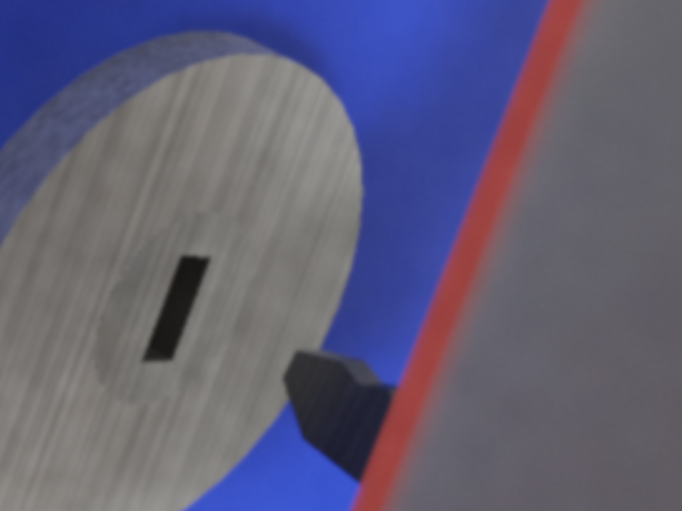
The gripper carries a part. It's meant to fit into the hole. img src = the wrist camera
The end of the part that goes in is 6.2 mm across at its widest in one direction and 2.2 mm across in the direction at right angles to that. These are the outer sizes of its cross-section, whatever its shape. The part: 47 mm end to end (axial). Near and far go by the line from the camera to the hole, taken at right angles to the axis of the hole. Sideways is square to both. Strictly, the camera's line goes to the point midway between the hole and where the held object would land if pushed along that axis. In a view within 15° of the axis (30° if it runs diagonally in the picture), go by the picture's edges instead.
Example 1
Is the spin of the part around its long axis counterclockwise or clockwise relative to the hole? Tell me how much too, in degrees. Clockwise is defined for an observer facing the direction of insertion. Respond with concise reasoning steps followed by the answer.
Across its leading end, its midline runs from (294, 377) to (307, 349)
Matched to the hole, that would run from (294, 377) to (307, 349)
So it's rolled about 0°
So: 0°
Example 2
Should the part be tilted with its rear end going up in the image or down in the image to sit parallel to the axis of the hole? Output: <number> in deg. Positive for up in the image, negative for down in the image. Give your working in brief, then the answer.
Leading end at (300, 363)
10 mm back along its center line: (425, 459)
If it were straight, that would be at (433, 441)
The difference has a component of 19.2 px down in the image
At about 18.45 px/mm, that's 19.2 / 18.45 = 1.0 mm
Its rear end leans asin(1.0 / 10) = 6° that way, so its leading end points up in the image
So: 6
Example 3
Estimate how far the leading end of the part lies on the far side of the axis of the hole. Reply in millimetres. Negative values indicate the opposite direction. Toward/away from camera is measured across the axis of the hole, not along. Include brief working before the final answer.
Leading end at (300, 363), hole at (176, 308)
Gap along the axis ≈ 7.4 mm
Pushed straight in, it lands at (209, 309)
Its miss has a component of 28.9 px away from the camera
Scale that way ≈ 10.0 px/mm
Offset = 28.9 / 10.0 = 2.9 mm
So: 2.9
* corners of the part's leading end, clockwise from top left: (295, 350), (319, 349), (305, 376), (282, 377)
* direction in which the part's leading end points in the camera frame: [-0.76, -0.48, 0.44]
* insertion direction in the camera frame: [-0.81, -0.38, 0.45]
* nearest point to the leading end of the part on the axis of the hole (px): (268, 363)
